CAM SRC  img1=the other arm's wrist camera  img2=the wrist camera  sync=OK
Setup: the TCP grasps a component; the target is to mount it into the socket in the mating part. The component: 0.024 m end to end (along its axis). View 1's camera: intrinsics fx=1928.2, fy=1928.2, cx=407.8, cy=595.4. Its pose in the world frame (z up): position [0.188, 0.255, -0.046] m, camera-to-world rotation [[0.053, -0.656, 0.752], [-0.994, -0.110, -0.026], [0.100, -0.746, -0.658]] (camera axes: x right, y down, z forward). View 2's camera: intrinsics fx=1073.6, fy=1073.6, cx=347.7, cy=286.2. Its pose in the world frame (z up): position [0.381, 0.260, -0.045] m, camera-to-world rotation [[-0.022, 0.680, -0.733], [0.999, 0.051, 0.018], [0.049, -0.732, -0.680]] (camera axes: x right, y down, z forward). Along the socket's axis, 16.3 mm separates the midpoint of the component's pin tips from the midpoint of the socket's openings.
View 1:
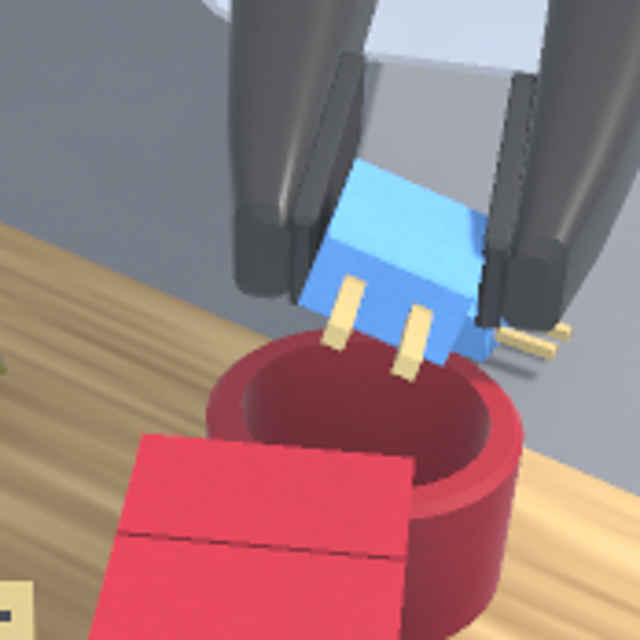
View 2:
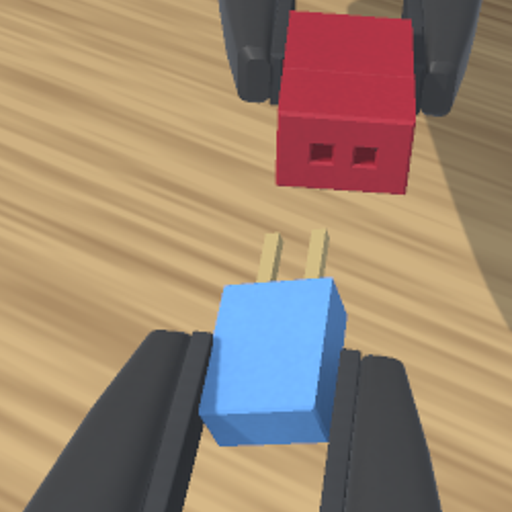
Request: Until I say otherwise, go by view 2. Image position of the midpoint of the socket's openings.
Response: (343, 156)

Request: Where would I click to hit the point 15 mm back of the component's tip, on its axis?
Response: (277, 351)

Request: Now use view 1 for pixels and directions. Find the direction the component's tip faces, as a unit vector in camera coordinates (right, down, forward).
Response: [-0.11, 0.53, -0.84]

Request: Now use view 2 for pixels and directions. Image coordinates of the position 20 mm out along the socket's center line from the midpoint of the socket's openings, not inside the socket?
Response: (338, 270)

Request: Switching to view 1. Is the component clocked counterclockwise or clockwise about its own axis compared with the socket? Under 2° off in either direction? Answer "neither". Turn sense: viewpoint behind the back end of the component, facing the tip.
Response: Counterclockwise

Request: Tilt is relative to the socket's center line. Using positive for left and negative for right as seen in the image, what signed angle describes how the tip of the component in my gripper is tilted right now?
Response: 4.4°

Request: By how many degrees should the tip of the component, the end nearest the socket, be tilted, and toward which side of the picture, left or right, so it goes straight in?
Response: 4.4° to the right

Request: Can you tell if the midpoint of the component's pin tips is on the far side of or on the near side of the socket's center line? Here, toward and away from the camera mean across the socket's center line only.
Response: Near side

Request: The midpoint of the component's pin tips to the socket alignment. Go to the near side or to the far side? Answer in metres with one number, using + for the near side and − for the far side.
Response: -0.0014

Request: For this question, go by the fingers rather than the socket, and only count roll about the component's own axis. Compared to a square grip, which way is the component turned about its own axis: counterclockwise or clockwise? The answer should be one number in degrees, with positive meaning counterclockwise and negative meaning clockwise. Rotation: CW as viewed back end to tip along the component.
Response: +17.4

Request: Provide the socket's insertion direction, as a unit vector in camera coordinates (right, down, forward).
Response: [-0.05, 0.66, -0.75]

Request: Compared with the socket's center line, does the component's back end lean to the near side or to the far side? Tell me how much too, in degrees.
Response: 8.4° to the far side

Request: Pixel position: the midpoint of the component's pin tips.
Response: (371, 352)

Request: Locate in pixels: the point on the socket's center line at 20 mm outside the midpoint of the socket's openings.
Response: (307, 329)

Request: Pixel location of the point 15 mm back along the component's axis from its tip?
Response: (396, 265)

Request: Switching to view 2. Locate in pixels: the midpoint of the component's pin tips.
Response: (297, 235)

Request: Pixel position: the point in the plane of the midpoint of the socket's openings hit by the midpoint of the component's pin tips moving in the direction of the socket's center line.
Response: (305, 145)

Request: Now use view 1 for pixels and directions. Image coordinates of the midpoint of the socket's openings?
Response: (276, 513)

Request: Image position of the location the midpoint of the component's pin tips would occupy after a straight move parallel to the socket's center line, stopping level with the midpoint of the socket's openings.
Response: (352, 505)

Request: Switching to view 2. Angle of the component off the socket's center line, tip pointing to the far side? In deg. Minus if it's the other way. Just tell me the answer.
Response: -8.7

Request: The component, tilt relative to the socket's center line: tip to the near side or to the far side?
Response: Near side

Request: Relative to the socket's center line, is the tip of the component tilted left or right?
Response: Right

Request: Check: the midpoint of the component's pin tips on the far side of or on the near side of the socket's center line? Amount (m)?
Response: 0.0011 m to the near side

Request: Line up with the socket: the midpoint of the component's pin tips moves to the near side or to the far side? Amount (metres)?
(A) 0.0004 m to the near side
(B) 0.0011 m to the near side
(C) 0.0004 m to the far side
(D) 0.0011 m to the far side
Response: D
